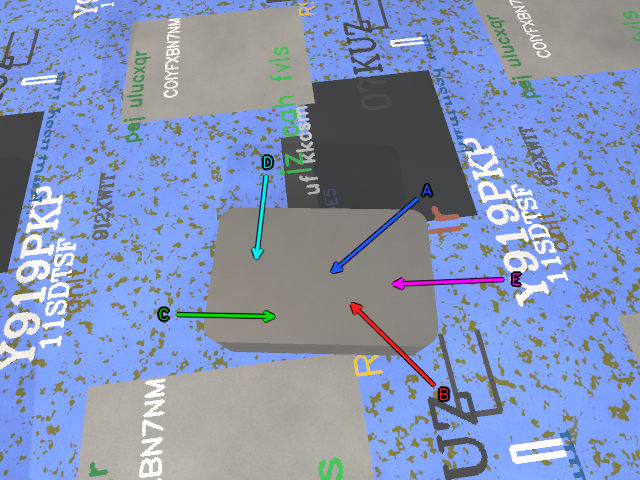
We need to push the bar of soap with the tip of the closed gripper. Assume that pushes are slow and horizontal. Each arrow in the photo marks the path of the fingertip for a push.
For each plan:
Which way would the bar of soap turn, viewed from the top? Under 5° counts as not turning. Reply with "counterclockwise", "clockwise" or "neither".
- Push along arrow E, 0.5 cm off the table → neither
